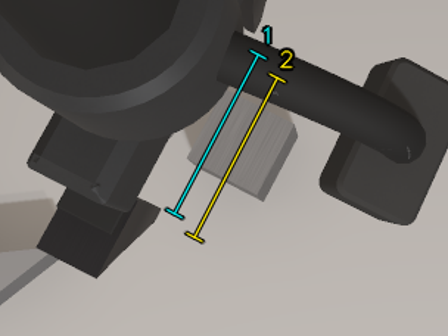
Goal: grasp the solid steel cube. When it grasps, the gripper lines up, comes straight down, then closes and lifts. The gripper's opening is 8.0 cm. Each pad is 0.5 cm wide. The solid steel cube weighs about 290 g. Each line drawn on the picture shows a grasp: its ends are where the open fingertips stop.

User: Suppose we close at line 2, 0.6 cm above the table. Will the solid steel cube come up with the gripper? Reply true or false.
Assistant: true
